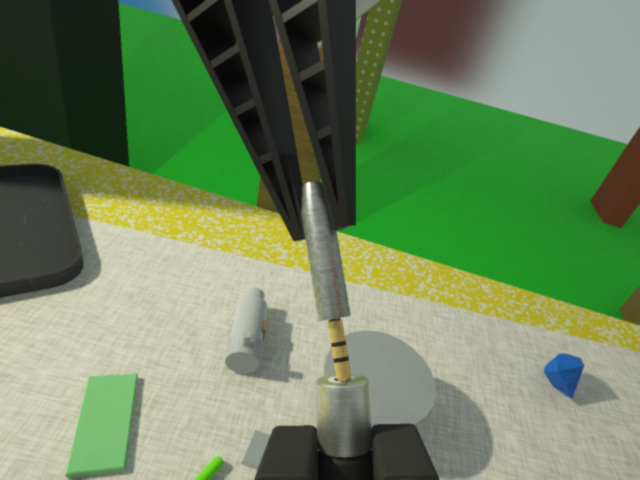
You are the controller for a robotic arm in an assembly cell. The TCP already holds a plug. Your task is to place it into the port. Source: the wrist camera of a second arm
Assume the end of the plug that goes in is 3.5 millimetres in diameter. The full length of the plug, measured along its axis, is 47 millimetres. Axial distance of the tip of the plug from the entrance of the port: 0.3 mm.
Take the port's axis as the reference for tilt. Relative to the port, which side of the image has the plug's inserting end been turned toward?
Right
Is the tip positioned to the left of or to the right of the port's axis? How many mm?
Right, 0.5 mm
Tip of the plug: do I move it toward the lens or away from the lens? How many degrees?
Away from the lens, 5.3°
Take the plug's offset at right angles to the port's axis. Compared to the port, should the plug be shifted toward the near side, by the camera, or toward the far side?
Toward the far side, 2.1 mm.
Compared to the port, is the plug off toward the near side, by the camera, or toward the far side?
Toward the near side, 2.1 mm.
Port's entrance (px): (342, 379)
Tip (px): (344, 380)
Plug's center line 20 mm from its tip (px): (330, 293)
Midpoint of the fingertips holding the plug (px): (323, 233)
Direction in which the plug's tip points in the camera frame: [0.16, 0.97, -0.18]
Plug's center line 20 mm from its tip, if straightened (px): (341, 292)
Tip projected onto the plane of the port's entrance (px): (344, 381)
